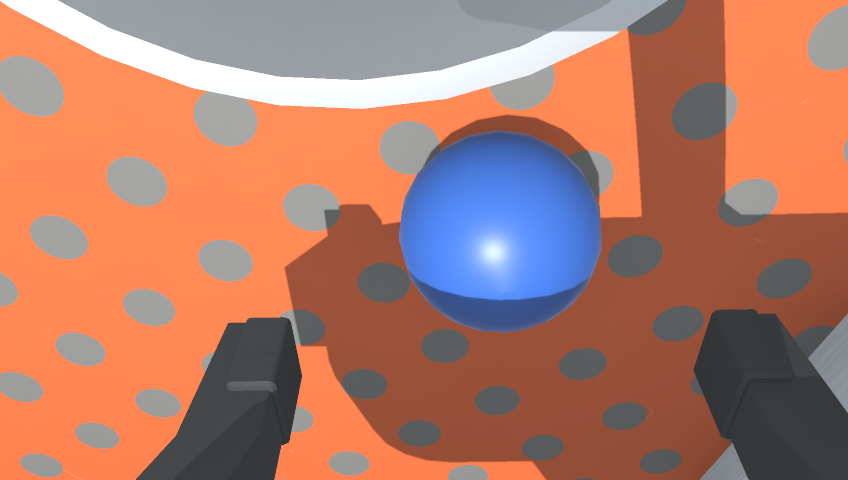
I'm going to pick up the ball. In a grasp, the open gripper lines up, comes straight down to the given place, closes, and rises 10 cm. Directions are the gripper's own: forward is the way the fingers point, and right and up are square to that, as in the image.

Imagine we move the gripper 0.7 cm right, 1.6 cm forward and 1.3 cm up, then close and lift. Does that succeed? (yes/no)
no

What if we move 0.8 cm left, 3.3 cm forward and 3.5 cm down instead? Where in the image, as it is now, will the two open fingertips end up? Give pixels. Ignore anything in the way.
(306, 348) and (590, 344)
